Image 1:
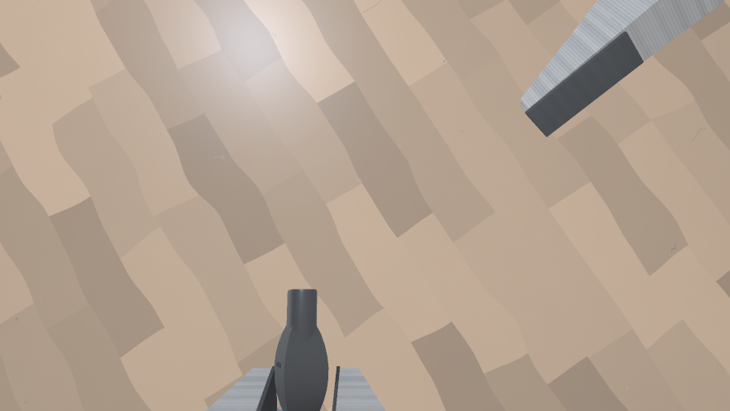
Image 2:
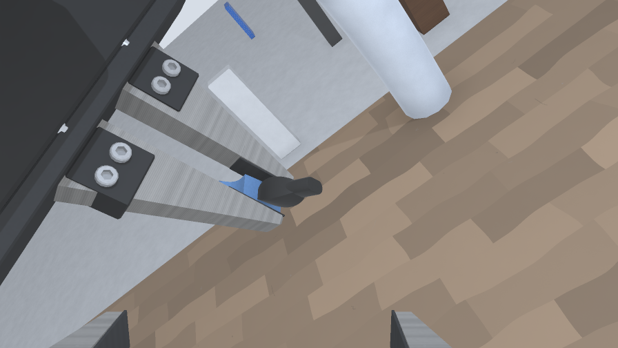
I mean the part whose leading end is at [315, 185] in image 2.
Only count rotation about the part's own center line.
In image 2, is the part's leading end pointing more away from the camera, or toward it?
Toward
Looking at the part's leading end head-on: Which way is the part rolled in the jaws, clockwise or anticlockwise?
Anticlockwise
